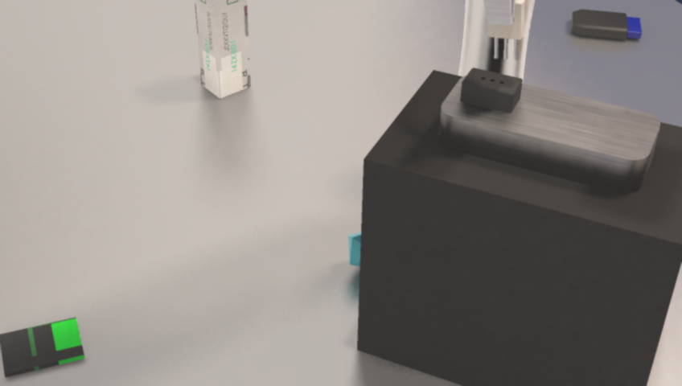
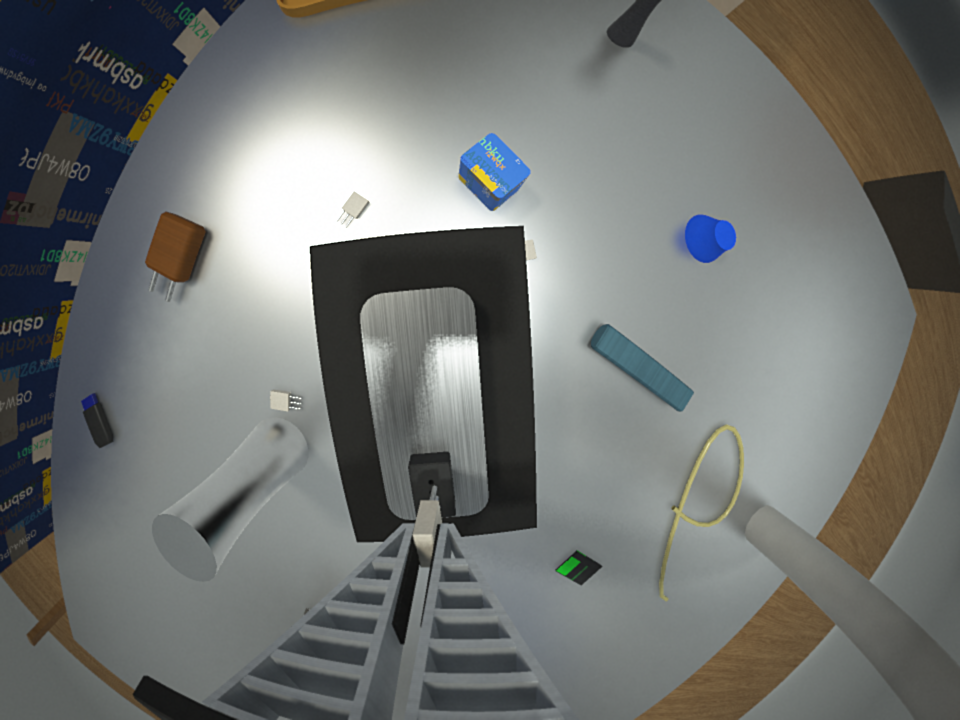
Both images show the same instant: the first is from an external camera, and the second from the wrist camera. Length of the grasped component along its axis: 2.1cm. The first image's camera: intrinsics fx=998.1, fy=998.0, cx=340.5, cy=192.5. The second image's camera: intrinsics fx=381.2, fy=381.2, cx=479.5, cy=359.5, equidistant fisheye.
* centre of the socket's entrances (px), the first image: [492, 80]
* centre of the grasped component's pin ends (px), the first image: [505, 58]
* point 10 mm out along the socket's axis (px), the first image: [495, 55]
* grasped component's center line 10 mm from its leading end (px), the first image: [506, 31]
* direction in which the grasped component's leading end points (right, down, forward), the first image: [0.05, 0.89, 0.45]
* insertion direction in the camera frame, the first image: [-0.01, 0.81, 0.59]
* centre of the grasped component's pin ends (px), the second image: [436, 497]
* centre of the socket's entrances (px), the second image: [432, 492]
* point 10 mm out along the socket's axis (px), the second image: [431, 509]
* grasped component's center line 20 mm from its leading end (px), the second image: [426, 548]
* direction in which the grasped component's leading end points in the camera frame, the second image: [0.02, -0.31, 0.95]
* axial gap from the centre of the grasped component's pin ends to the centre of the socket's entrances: 10.8 mm
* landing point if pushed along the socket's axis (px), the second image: [436, 479]
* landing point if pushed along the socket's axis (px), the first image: [502, 85]
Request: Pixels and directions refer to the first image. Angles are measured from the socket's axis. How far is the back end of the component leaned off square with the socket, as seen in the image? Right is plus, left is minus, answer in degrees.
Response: -6°
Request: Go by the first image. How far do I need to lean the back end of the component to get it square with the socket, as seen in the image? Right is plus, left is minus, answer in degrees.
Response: 6°
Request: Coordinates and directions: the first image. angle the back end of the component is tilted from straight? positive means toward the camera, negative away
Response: -9°
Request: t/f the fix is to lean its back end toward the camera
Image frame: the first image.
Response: true
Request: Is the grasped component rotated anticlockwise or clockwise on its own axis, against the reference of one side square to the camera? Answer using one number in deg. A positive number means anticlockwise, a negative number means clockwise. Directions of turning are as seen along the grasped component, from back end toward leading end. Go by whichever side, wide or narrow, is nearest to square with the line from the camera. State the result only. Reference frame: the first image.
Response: -16
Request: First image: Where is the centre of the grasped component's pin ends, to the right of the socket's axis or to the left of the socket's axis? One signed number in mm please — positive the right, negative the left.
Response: 3.8
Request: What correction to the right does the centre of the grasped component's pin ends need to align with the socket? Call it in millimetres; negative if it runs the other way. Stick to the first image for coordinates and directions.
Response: -3.8
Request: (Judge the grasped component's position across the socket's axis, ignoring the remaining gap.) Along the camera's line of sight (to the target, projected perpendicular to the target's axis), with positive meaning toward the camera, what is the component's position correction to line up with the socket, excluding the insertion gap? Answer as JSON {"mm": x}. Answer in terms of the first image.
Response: {"mm": -2.8}
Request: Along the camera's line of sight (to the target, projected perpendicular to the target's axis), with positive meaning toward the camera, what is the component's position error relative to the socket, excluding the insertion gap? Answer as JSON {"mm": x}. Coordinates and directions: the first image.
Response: {"mm": 2.8}
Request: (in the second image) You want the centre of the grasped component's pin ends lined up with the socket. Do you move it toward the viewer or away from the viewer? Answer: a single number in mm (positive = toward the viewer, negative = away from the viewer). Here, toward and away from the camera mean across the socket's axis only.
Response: -4.6
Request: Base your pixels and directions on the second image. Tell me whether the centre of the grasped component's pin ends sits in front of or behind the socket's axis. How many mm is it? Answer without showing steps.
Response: in front, 4.6 mm
